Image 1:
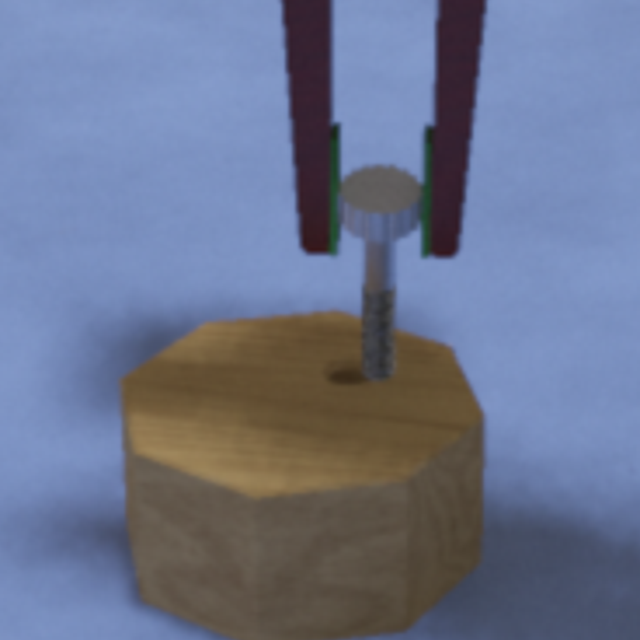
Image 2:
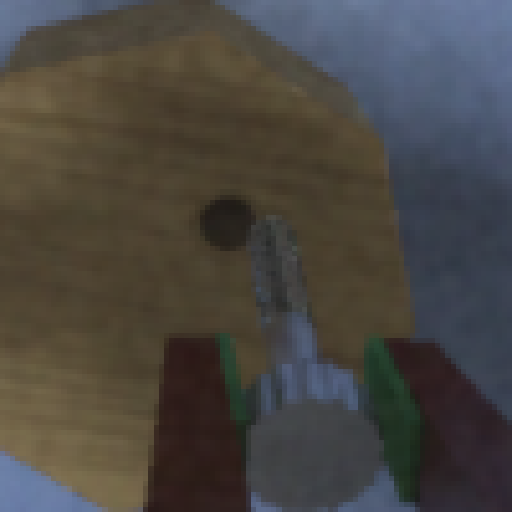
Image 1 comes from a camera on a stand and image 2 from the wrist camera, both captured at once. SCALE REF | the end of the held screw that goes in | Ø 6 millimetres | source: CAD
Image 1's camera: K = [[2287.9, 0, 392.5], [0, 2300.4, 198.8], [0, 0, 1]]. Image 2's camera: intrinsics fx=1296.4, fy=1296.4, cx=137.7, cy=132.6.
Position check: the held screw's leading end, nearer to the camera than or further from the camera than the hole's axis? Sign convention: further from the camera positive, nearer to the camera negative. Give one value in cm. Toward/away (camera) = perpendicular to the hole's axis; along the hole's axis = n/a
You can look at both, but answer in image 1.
-0.11
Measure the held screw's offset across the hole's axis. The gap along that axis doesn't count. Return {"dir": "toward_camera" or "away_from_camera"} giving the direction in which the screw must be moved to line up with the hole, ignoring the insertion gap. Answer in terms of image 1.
{"dir": "away_from_camera"}
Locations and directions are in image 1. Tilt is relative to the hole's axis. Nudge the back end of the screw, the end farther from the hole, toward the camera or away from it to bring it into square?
Away from it
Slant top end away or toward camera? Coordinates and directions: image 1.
away
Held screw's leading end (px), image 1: (378,371)
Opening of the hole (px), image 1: (348,371)
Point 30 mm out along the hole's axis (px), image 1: (348,220)
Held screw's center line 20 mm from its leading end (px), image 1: (379,284)
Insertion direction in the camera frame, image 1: [-0.01, 0.91, 0.42]
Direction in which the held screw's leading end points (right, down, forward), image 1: [-0.01, 0.80, 0.60]
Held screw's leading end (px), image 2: (271,237)
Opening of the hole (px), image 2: (228,226)
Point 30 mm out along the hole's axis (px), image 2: (245,324)
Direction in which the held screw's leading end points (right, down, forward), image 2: [0.00, -0.45, 0.89]
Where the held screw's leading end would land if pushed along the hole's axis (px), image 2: (270,235)
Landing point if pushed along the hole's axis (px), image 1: (378,375)
